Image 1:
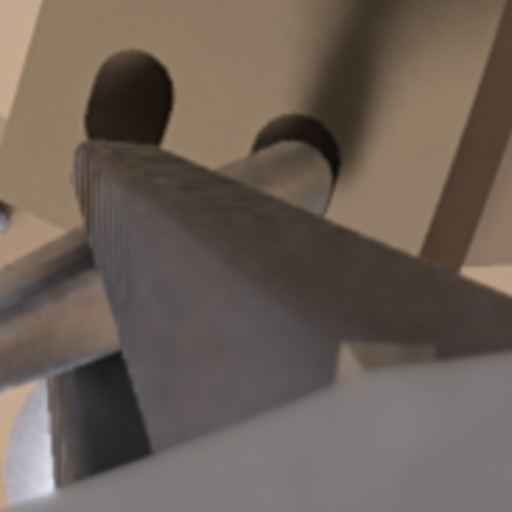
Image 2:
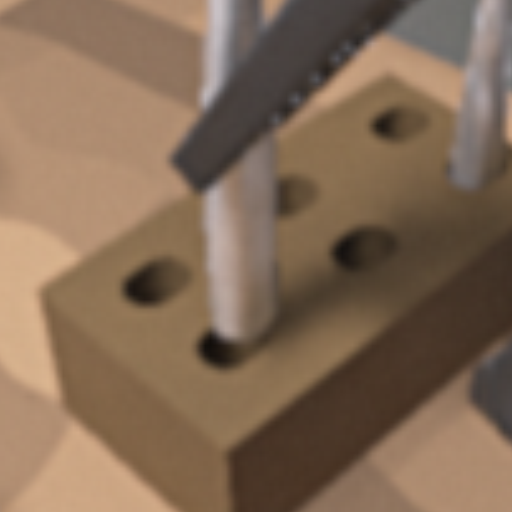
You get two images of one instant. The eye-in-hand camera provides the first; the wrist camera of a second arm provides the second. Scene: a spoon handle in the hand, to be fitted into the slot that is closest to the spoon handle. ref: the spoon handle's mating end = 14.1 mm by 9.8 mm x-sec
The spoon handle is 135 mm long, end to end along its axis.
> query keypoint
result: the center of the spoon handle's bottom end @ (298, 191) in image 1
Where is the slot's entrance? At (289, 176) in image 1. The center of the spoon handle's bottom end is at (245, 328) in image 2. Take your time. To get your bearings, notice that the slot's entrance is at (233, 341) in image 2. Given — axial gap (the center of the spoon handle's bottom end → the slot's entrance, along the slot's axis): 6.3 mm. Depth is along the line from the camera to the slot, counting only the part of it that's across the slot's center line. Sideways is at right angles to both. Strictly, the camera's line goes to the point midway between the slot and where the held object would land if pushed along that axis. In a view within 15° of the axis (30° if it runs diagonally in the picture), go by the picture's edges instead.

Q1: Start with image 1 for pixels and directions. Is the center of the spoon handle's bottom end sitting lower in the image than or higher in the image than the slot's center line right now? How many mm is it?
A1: 2.3 mm lower
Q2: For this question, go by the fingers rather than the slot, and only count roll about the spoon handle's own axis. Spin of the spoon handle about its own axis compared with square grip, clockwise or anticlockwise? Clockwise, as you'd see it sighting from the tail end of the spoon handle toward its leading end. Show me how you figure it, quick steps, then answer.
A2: Across its leading end, its midline runs from (277, 182) to (320, 200)
Square in the fingers, that would run from (276, 186) to (321, 196)
So it's rolled about 10° clockwise
=> Clockwise
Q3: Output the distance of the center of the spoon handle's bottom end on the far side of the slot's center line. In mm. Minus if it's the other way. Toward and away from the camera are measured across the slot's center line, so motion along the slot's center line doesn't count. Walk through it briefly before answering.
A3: Image 1: leading end at (298, 191), slot at (289, 176)
Image 2: leading end at (245, 328), slot at (233, 341)
Let g be the gap along the axis, d the offset away from image 1's camera, and s the offset downward in image 1
s ≈ 2.3 mm
In image 1 it looks -0.2 mm out along the axis: 0.38 g + 0.92 d - 0.02 s = -0.2
In image 2 it looks 2.5 mm out along the axis: 0.67 g + 0.04 d - 0.74 s = 2.5
Solving: g = 6.4 mm, d = -2.8 mm
=> -2.8
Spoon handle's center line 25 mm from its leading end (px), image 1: (218, 231)
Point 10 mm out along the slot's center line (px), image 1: (261, 189)
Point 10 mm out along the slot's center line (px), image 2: (231, 307)
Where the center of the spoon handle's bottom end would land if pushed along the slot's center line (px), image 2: (246, 349)
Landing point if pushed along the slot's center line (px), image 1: (315, 183)
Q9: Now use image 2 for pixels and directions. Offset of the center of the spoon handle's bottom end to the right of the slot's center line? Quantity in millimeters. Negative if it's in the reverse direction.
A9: 2.7
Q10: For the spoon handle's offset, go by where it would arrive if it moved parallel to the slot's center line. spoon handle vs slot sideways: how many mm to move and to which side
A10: 2.7 mm, left
